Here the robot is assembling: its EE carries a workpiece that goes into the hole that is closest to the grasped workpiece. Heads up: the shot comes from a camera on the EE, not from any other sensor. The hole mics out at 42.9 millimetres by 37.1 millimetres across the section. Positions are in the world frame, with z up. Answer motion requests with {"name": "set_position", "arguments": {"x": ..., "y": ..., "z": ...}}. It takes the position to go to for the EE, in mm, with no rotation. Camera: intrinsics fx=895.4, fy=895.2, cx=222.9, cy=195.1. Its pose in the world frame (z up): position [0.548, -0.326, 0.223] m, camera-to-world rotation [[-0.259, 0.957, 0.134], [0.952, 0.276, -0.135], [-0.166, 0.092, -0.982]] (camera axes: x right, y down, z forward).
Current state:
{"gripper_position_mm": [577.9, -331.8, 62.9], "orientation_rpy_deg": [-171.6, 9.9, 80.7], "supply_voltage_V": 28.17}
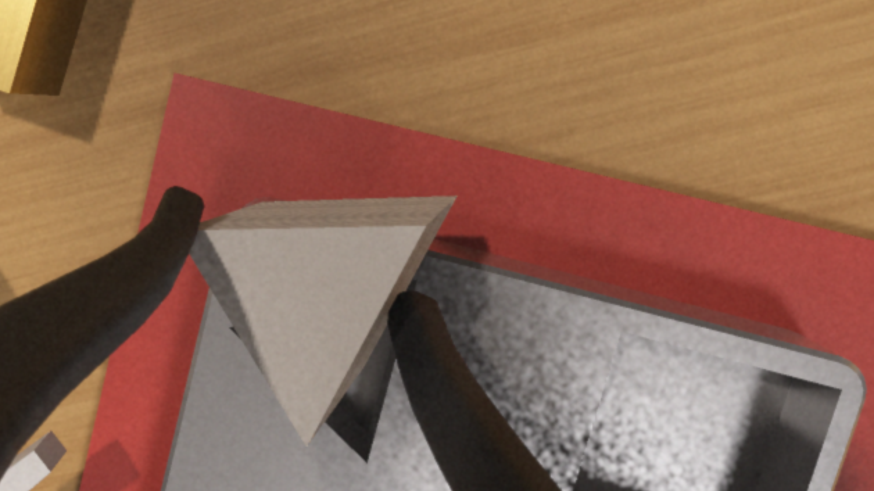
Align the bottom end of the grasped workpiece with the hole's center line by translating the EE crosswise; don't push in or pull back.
{"name": "set_position", "arguments": {"x": 602.0, "y": -330.1, "z": 62.9}}
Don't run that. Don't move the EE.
{"name": "set_position", "arguments": {"x": 577.9, "y": -331.8, "z": 62.9}}
